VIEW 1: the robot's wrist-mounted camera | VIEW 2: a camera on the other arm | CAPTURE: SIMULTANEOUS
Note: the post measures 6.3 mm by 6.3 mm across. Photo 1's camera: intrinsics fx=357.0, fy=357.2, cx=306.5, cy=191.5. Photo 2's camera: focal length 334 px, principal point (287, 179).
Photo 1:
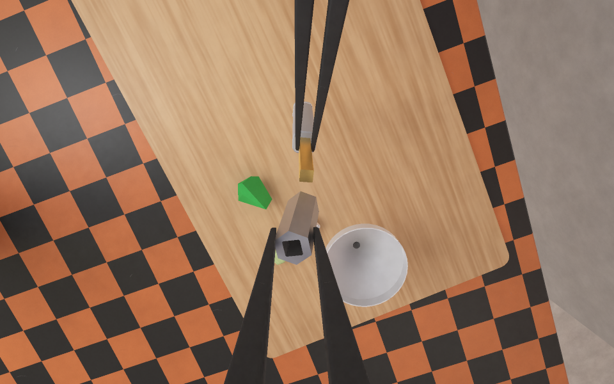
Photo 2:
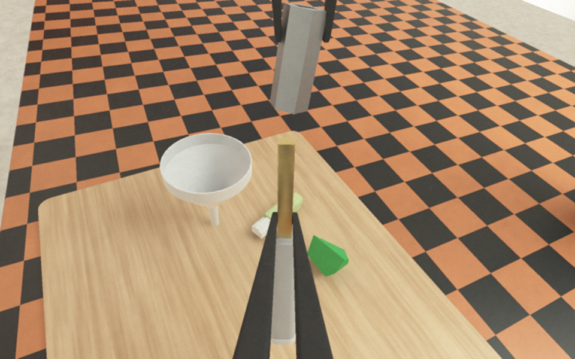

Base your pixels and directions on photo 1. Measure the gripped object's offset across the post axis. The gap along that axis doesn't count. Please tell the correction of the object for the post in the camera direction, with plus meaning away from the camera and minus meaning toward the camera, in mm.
-10.0 mm
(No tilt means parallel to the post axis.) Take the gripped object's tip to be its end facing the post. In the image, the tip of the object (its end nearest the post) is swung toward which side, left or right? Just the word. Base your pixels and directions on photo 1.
right
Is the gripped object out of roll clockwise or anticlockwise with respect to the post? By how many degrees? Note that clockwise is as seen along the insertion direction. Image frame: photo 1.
17° anticlockwise
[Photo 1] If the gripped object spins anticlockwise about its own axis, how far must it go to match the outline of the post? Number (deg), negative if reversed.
-17
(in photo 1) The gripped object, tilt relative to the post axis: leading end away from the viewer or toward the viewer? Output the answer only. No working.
away
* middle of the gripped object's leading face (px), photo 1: (303, 205)
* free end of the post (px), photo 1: (306, 176)
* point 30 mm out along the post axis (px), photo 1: (308, 209)
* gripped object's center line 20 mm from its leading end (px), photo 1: (297, 228)
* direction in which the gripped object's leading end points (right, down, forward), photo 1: [0.11, -0.42, 0.90]
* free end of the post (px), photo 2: (286, 141)
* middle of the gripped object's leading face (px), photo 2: (288, 106)
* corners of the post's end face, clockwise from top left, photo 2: (278, 137), (294, 138), (295, 144), (277, 144)
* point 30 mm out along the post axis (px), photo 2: (288, 55)
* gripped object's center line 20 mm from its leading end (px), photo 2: (297, 52)
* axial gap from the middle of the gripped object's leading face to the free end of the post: 9.8 mm
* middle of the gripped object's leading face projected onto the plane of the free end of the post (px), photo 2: (287, 131)
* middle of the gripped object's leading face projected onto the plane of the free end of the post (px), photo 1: (303, 195)
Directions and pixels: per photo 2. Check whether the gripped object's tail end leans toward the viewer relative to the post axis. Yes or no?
yes
